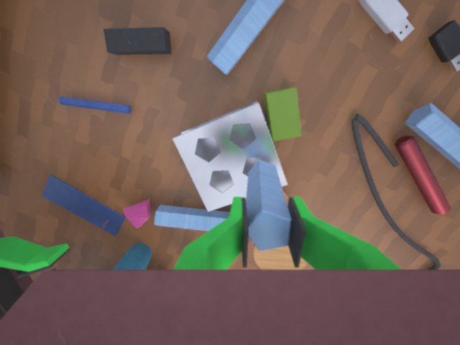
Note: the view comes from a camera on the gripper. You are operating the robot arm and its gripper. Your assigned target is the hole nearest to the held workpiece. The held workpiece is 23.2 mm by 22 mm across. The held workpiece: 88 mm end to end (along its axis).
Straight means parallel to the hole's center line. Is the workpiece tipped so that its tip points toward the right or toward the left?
Its tip points toward the right.
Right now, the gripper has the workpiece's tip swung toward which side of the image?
Right
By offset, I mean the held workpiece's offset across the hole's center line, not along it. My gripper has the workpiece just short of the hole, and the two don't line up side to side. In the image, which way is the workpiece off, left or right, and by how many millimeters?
Right, 6 mm
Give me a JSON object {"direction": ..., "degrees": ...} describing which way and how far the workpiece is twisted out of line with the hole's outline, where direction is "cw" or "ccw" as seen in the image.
{"direction": "cw", "degrees": 23}
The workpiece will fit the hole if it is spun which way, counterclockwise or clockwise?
counterclockwise
